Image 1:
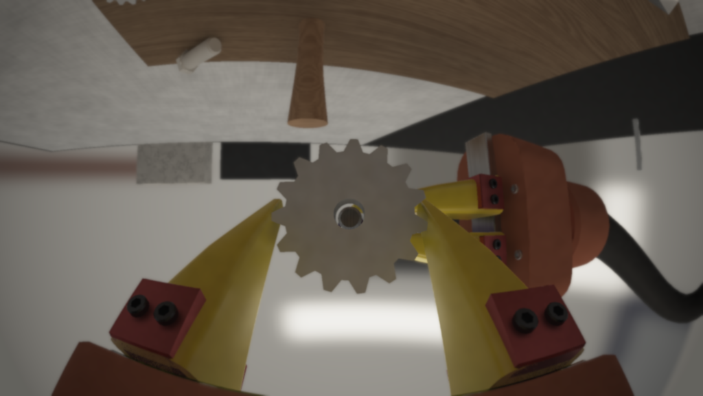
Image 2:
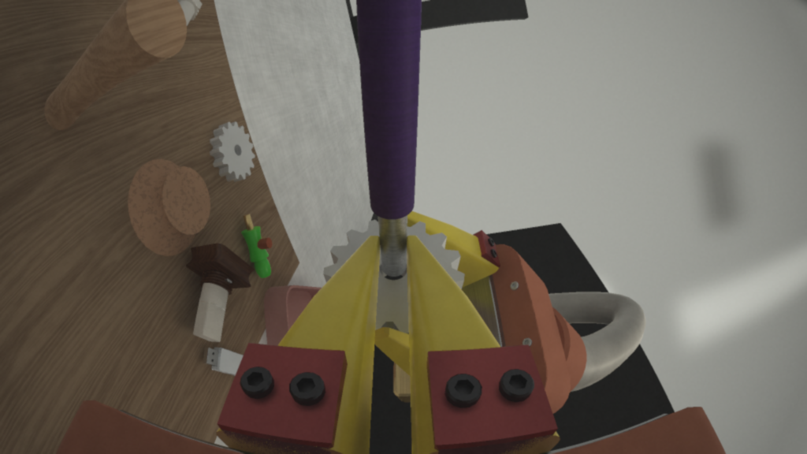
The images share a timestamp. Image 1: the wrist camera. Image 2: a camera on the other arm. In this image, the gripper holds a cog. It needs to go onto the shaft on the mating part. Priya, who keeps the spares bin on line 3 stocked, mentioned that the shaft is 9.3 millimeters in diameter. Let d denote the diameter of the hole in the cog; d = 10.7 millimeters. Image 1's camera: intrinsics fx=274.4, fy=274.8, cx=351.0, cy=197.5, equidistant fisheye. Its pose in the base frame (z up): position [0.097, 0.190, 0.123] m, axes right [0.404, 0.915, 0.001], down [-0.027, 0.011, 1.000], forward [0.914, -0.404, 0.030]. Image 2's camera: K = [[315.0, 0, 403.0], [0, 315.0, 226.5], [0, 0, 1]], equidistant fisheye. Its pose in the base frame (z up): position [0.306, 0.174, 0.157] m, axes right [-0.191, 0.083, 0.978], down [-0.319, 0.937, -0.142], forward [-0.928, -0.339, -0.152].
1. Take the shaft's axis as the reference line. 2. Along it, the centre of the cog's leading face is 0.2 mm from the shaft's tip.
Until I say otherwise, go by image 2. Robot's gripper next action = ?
It's lined up and straight, so push it straight on.
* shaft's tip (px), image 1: (349, 218)
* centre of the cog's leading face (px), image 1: (349, 217)
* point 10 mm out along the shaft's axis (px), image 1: (349, 214)
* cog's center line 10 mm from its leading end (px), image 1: (349, 214)
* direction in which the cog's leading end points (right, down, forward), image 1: [0.01, 0.19, 0.98]
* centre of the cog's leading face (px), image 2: (393, 268)
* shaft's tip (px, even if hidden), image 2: (394, 268)
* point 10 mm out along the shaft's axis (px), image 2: (394, 282)
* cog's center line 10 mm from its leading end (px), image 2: (394, 282)
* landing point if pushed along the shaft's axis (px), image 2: (393, 268)
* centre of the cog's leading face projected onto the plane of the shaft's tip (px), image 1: (349, 217)
